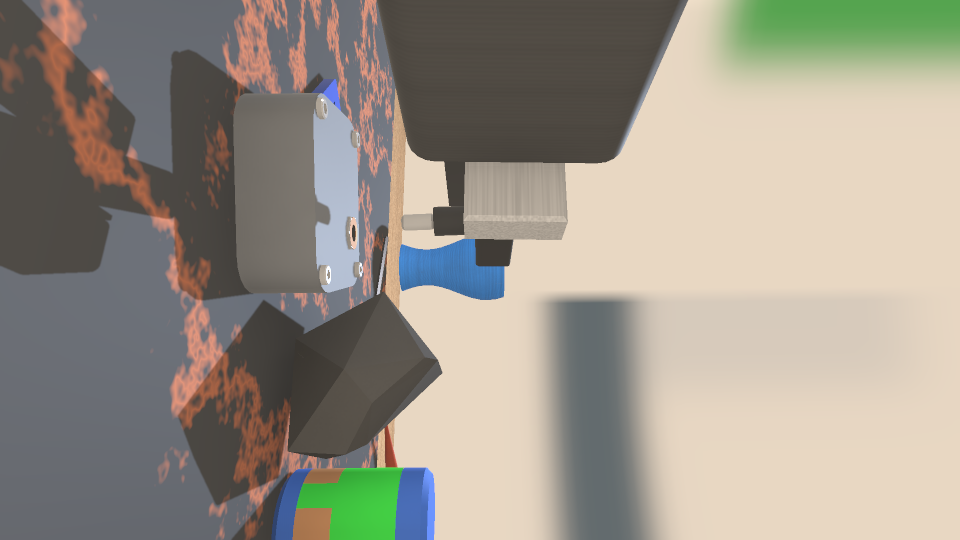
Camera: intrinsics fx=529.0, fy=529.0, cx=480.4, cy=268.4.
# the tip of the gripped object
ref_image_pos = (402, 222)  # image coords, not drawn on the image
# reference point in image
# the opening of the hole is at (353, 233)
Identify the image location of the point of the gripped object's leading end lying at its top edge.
(401, 217)

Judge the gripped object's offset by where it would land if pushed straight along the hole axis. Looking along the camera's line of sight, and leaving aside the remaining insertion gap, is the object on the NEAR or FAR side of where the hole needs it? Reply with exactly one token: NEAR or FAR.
NEAR

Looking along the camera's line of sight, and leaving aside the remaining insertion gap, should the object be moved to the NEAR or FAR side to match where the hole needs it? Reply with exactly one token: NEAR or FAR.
FAR

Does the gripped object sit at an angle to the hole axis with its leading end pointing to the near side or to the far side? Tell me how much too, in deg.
0.6 deg to the near side

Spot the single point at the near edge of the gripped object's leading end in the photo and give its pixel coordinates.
(401, 222)

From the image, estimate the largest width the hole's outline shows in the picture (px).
17

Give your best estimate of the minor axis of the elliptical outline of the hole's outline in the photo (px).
4

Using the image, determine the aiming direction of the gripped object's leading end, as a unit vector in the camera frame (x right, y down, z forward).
[-1.00, 0.04, -0.01]

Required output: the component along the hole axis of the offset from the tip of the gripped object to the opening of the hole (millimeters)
17

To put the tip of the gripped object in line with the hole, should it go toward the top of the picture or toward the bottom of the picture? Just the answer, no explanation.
down

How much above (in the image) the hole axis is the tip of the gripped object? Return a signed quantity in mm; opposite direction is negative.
3

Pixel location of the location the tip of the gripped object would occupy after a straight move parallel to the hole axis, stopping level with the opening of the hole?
(351, 223)

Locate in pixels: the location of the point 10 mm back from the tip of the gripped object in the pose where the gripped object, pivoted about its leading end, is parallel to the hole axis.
(431, 222)

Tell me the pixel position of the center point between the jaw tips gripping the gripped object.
(492, 225)

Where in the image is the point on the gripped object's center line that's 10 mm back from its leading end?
(431, 221)

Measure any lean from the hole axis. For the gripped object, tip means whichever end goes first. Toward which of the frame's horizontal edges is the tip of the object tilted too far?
Toward the bottom edge

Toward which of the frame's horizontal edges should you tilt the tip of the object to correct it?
Toward the top edge
